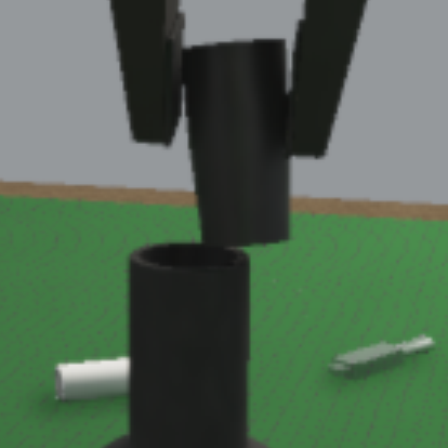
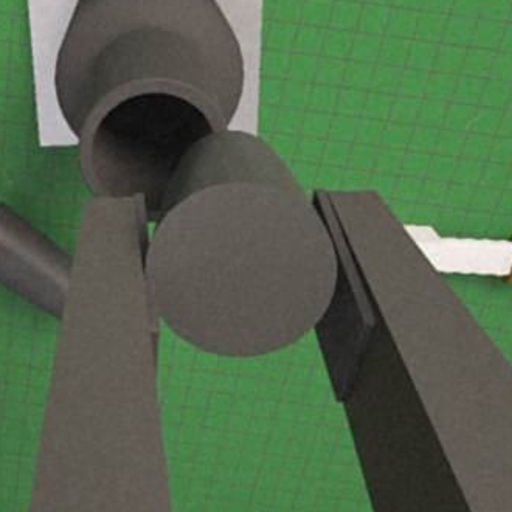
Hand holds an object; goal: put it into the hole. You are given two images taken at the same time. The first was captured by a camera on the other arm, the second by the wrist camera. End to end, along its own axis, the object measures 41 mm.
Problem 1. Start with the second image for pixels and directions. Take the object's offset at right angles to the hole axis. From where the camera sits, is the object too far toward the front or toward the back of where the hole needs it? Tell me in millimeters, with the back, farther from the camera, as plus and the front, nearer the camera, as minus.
+6.3 mm

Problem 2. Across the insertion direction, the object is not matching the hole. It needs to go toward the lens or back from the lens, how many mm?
Toward the lens, 6.3 mm.

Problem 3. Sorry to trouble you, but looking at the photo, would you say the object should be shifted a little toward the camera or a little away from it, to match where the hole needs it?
toward

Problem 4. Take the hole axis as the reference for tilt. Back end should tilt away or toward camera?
away

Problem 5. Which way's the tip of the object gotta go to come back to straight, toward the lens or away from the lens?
Toward

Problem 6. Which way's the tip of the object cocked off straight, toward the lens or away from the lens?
Away

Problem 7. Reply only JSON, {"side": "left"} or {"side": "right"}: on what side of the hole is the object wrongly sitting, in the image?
{"side": "right"}

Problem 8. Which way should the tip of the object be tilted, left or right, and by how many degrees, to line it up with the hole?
Left, 3.6 degrees

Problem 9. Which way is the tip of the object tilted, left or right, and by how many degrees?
Right, 3.6 degrees
